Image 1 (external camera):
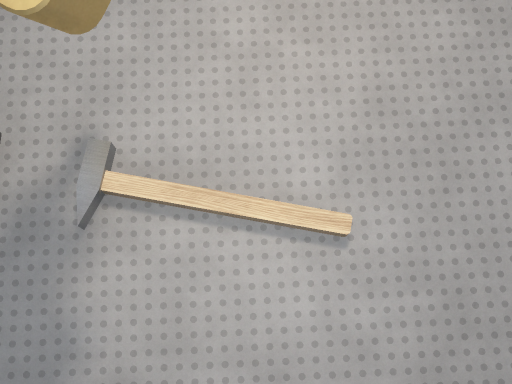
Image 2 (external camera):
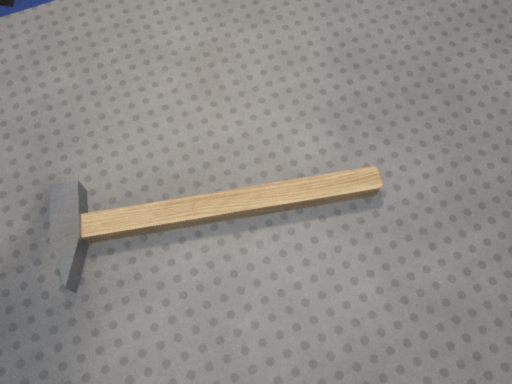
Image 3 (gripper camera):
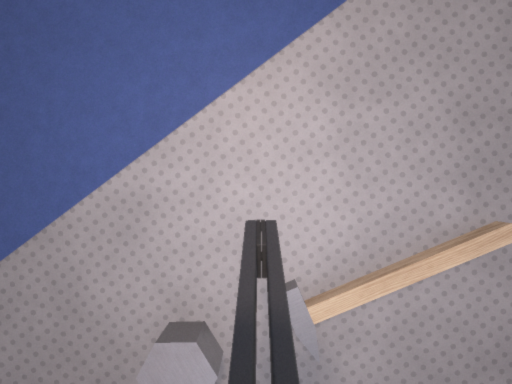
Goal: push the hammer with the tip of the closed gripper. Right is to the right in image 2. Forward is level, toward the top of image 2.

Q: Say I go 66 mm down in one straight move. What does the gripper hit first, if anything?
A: Nothing
